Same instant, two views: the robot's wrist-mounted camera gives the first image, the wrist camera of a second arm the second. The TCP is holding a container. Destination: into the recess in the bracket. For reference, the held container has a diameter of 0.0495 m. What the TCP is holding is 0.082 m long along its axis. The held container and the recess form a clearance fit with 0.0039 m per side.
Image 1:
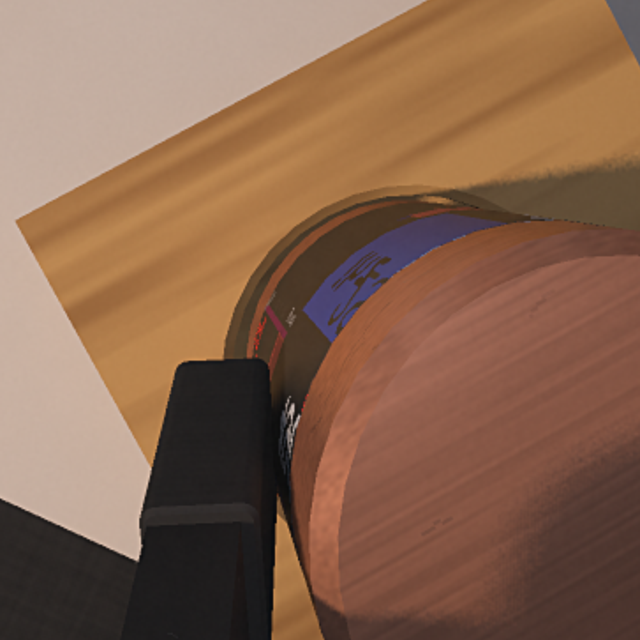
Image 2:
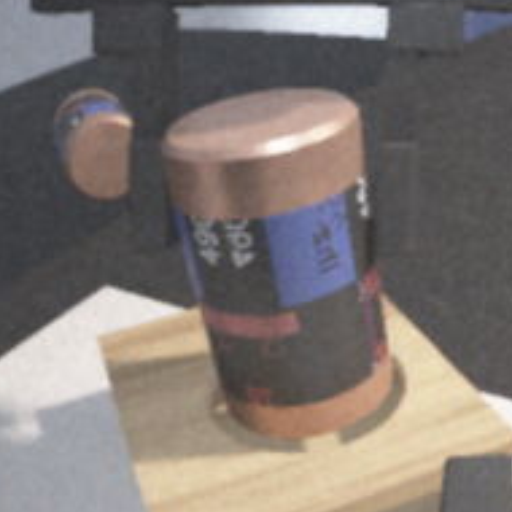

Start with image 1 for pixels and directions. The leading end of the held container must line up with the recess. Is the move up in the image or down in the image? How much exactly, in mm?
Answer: Down, 3.2 mm
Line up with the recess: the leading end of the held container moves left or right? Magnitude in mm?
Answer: Right, 1.8 mm
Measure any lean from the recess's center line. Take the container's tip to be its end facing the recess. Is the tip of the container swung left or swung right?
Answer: It's swung left.
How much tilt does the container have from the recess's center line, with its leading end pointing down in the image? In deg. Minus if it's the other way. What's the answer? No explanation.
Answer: 0
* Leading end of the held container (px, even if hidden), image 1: (403, 358)
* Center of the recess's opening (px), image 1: (413, 376)
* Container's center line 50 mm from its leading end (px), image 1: (499, 438)
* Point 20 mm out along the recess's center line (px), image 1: (435, 405)
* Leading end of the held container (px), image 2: (309, 388)
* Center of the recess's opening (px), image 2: (305, 386)
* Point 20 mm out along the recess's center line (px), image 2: (297, 328)
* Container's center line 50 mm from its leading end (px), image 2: (277, 232)
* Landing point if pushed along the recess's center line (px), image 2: (310, 392)
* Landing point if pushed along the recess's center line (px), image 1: (402, 356)
